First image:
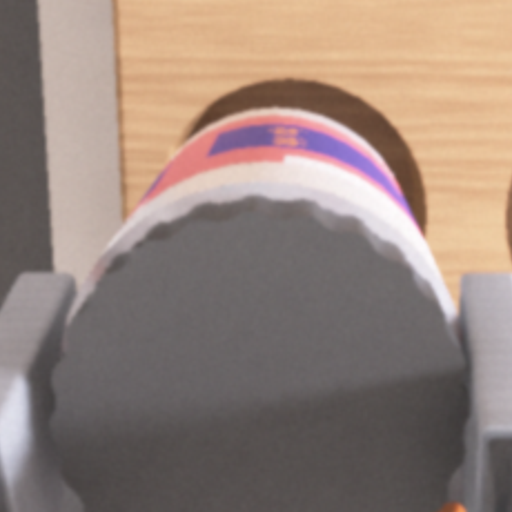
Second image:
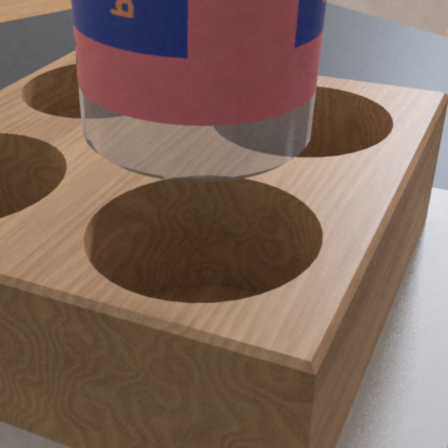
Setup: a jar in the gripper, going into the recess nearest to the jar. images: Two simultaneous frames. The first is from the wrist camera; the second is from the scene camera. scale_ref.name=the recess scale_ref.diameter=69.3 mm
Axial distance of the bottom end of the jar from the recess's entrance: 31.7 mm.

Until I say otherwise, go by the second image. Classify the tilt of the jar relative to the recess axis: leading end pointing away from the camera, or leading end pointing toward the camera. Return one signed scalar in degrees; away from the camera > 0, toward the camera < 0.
0
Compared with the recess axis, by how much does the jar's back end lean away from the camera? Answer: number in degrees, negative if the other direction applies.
0
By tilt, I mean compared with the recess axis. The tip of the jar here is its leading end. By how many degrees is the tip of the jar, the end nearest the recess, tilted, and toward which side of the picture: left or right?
3° to the left
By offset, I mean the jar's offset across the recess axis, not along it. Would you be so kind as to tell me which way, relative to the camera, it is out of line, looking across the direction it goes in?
Toward the camera
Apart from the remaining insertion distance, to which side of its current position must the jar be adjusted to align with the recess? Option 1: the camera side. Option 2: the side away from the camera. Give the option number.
2
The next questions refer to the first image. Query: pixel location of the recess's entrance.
(291, 216)
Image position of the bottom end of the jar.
(278, 239)
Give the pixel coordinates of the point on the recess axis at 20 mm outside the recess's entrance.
(289, 230)
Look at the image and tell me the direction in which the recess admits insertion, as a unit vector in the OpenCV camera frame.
[-0.05, -0.22, 0.97]
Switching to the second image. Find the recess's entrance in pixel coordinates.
(203, 230)
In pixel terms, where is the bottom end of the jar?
(196, 132)
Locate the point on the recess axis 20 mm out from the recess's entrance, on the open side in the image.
(201, 168)
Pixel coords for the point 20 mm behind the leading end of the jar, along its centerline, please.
(198, 56)
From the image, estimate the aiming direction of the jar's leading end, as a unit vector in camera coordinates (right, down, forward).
[-0.03, 0.81, 0.58]
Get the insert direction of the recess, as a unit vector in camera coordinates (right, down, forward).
[0.02, 0.82, 0.58]
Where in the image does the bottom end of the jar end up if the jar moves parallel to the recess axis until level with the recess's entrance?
(200, 234)
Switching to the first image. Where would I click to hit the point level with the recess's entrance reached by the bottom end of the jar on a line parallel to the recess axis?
(282, 217)
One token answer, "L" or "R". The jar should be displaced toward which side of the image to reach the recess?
R
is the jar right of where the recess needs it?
no
